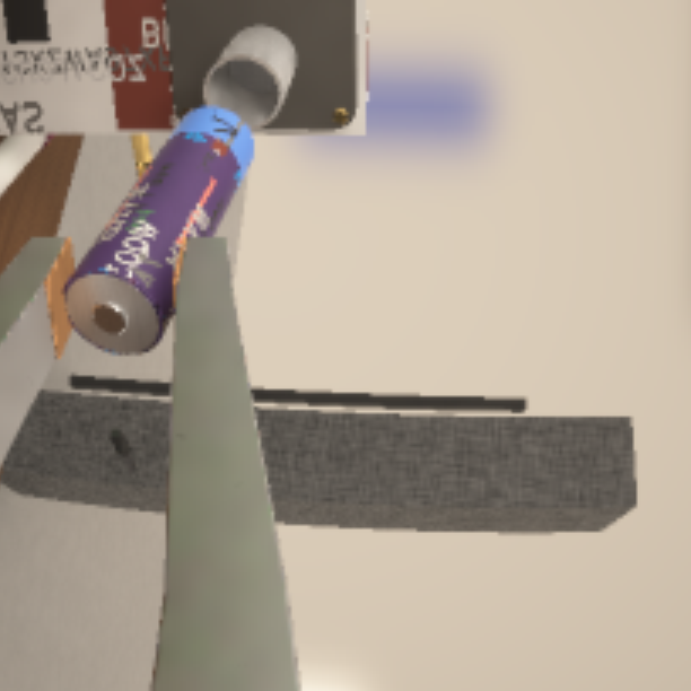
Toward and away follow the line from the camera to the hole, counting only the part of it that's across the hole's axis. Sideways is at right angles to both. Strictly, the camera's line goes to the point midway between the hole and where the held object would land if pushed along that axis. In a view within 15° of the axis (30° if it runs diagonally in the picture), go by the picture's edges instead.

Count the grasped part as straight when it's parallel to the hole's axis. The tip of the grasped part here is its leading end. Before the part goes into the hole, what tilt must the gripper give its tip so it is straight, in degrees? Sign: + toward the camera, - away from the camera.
-8°
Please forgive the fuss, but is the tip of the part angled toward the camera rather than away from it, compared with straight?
Yes
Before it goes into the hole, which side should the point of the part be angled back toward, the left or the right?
It should be angled back toward the left.
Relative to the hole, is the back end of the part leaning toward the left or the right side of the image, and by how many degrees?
Toward the left side, 2 degrees
